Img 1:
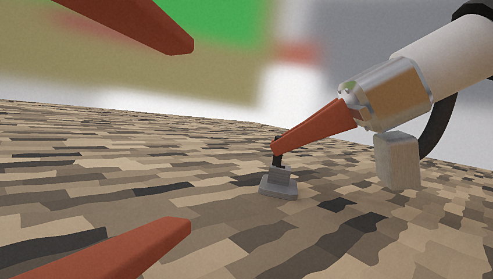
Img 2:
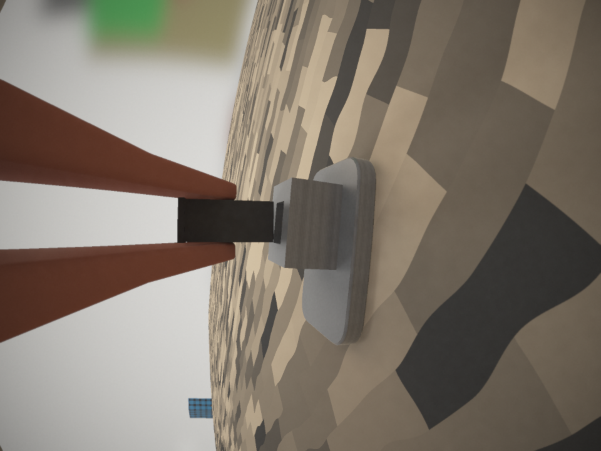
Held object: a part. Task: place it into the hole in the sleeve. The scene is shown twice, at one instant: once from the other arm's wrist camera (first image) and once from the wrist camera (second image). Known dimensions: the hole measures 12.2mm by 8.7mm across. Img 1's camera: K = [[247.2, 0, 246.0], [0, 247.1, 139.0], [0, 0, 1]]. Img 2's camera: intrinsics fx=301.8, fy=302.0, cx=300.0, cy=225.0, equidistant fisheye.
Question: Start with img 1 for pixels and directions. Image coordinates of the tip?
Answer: (276, 164)
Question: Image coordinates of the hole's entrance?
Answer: (280, 166)
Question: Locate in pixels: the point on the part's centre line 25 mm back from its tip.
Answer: (280, 139)
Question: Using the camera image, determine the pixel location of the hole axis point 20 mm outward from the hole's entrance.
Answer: (284, 146)
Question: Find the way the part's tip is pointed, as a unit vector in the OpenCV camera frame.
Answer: [-0.13, 0.97, 0.20]
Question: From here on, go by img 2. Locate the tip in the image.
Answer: (270, 222)
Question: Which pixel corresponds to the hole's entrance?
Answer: (278, 222)
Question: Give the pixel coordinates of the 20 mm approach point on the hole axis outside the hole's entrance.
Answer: (209, 216)
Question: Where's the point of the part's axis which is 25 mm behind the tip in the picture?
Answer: (188, 220)
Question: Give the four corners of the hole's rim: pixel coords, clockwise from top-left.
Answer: (276, 203), (284, 200), (280, 244), (273, 242)
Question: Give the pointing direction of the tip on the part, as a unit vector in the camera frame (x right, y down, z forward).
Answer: [0.95, 0.02, 0.31]
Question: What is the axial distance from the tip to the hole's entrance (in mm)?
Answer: 1.3 mm
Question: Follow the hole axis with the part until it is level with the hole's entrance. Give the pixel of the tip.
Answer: (274, 222)
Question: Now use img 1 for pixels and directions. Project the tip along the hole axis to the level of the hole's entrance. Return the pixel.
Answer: (276, 165)
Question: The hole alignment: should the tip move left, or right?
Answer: Right
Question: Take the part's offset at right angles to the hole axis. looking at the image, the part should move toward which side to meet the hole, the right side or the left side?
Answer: the right side
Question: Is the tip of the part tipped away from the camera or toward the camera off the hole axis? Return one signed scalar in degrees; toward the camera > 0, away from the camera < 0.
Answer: -4
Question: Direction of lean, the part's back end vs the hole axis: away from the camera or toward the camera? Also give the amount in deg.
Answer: Toward, 4 deg
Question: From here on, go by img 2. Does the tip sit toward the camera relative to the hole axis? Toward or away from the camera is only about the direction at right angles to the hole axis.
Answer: No
